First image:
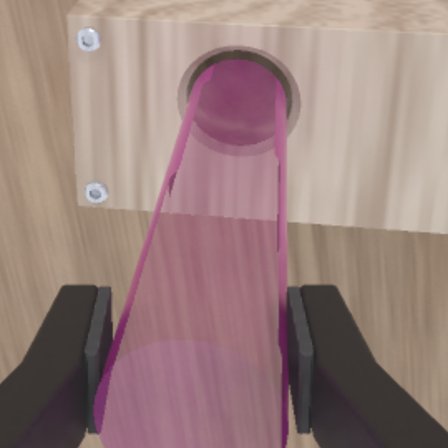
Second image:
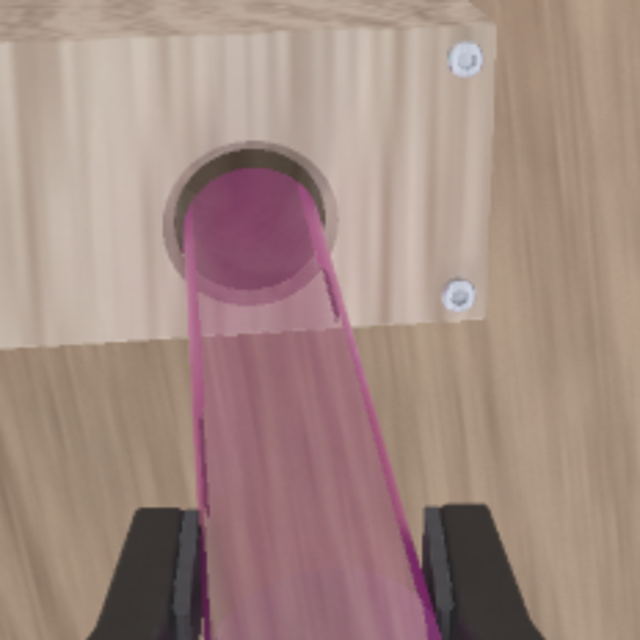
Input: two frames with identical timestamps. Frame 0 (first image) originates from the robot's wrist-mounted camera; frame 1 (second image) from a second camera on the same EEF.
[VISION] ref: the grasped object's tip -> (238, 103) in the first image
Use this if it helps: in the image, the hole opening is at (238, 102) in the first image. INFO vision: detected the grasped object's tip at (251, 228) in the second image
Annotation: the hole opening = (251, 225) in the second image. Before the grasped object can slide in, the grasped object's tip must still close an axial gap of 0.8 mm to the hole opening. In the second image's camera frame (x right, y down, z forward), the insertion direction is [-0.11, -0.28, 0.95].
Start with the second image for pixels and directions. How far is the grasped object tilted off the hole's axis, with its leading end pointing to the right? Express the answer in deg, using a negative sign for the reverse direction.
+1
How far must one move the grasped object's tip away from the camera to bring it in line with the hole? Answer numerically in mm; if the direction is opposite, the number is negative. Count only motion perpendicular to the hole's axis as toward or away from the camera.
0
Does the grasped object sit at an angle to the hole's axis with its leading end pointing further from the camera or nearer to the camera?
Nearer
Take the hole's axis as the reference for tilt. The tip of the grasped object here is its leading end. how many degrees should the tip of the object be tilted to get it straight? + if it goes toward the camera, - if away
-4°
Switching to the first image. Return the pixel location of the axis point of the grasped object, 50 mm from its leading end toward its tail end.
(221, 213)
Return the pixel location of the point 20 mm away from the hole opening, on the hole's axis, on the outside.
(232, 144)
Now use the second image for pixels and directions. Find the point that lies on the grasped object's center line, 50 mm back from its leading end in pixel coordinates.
(279, 395)
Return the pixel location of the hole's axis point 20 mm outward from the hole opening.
(261, 273)
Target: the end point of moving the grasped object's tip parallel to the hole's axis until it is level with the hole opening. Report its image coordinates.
(251, 226)
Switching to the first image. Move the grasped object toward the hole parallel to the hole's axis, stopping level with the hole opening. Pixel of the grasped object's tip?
(238, 101)
